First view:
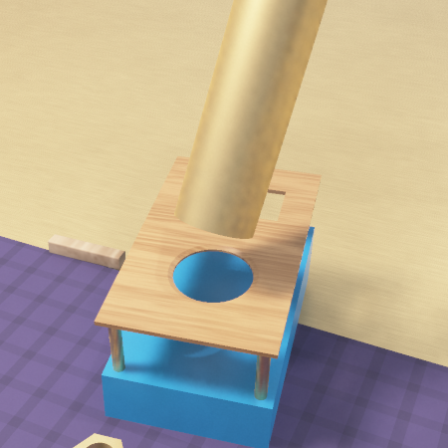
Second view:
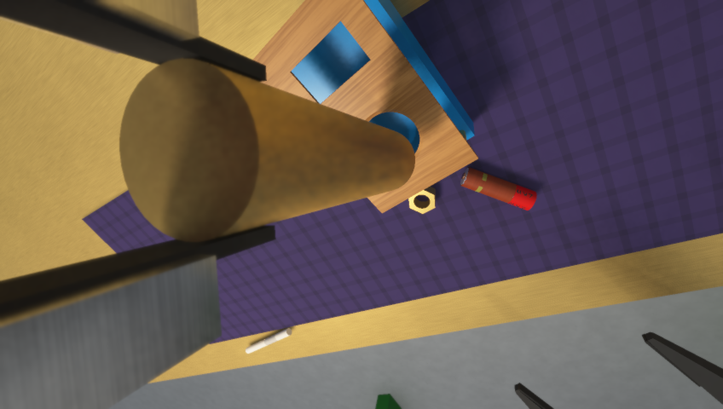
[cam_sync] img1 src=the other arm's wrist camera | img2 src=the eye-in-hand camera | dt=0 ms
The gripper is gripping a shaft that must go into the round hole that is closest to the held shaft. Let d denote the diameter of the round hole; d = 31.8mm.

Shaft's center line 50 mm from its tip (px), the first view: (253, 89)
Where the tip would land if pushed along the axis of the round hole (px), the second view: (390, 140)
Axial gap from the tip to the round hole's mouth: 24.0 mm
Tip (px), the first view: (213, 224)

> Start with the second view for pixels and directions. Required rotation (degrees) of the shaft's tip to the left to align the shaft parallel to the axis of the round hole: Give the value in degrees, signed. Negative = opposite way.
15.7
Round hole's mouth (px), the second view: (390, 140)
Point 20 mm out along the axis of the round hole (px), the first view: (213, 233)

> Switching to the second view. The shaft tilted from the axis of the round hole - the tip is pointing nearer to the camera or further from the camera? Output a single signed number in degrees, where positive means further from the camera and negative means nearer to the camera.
25.7

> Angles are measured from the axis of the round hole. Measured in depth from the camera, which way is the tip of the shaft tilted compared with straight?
Away from the camera
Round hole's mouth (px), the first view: (213, 273)
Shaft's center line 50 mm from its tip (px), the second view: (346, 159)
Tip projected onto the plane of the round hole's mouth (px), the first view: (213, 273)
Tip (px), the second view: (384, 160)
